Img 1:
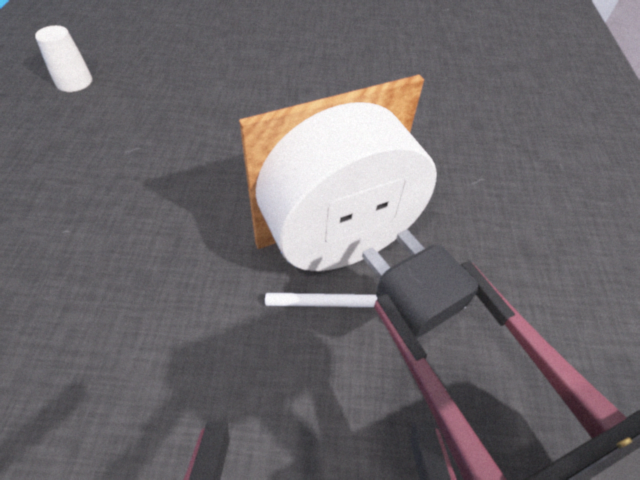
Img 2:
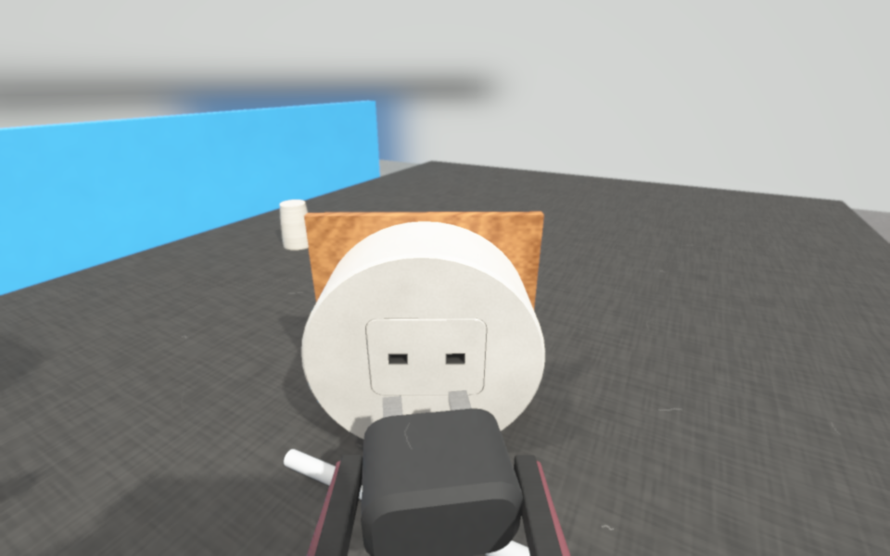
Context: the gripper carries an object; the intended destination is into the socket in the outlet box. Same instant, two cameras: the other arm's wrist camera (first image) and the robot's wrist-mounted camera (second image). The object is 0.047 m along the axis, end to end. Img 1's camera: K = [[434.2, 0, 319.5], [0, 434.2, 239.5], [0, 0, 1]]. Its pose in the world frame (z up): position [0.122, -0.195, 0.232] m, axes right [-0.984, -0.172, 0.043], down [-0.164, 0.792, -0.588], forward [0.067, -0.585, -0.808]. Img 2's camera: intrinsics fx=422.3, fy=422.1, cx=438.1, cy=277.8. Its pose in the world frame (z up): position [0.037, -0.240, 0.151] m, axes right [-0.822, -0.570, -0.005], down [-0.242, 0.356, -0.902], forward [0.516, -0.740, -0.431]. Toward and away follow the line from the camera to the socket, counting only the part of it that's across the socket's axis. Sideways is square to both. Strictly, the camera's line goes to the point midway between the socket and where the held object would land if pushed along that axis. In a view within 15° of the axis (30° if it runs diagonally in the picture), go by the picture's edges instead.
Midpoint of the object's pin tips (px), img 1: [384, 241]
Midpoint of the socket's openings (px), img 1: [364, 212]
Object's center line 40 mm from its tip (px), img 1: [435, 302]
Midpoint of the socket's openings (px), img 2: [426, 359]
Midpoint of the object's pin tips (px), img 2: [424, 397]
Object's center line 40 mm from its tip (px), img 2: [440, 505]
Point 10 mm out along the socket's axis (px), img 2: [426, 375]
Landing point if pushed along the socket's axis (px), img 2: [426, 359]
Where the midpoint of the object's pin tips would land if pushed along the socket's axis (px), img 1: [364, 212]
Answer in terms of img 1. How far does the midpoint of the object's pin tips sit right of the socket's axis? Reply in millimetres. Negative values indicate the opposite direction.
0
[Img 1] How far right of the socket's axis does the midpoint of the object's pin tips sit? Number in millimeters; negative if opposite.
0
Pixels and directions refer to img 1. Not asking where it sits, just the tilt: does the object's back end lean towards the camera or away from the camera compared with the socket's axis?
Away
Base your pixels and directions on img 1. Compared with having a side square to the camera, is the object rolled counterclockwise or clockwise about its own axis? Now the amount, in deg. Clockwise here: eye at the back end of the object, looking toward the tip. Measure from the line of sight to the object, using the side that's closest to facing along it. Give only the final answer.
Clockwise, 30.3°
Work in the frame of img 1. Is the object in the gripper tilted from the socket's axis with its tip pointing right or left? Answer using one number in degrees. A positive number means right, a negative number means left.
-6.5
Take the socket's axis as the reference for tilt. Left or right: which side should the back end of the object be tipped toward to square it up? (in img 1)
Left
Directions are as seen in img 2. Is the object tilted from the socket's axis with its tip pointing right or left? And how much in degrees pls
Left, 7.5°
